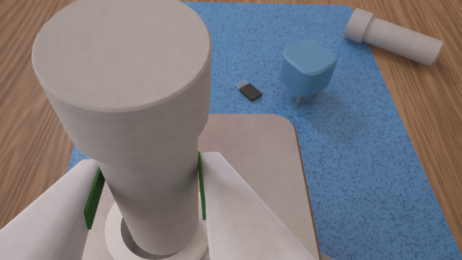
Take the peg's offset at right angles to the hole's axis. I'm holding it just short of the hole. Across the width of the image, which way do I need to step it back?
To the left.

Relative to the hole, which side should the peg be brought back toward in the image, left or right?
Left

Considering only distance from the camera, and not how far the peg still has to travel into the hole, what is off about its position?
It is too close to the camera

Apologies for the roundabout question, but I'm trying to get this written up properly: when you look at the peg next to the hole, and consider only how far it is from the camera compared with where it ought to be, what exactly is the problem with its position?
It's too close to the camera

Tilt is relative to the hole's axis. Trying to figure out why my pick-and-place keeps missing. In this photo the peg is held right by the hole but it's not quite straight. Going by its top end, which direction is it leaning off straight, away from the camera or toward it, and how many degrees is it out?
Toward the camera, 4°

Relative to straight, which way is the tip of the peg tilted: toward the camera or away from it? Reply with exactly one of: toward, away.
away
